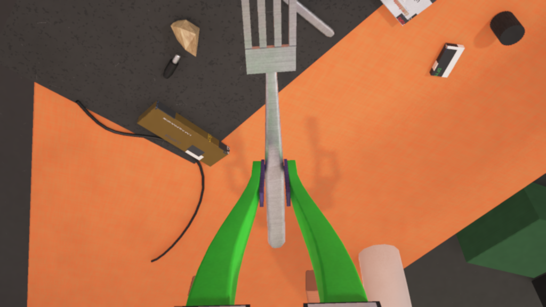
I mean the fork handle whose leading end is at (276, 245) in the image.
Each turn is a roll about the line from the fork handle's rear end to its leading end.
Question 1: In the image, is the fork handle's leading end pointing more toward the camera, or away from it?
away
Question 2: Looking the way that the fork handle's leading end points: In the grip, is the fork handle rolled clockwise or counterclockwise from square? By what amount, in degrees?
5 degrees counterclockwise
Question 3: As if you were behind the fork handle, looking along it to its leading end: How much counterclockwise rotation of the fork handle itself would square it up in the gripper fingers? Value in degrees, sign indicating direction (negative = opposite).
-5
